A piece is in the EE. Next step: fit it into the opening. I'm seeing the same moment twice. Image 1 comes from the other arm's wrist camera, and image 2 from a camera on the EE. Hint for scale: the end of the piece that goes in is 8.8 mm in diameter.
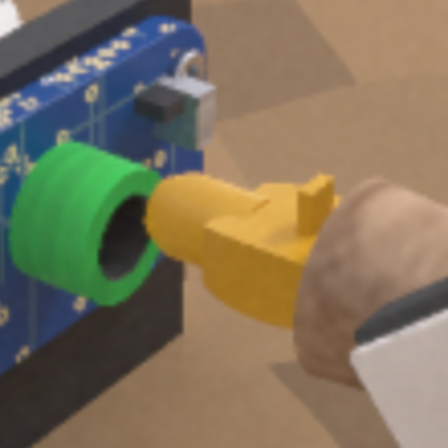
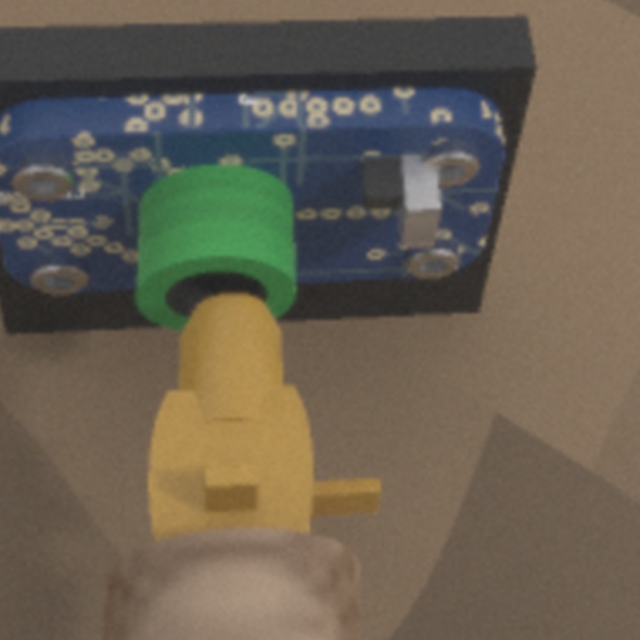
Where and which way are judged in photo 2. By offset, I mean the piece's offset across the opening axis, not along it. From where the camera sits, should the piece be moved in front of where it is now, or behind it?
behind

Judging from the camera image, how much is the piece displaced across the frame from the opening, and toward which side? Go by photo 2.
1.3 mm toward the right

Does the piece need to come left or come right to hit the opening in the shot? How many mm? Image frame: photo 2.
Left, 1.3 mm
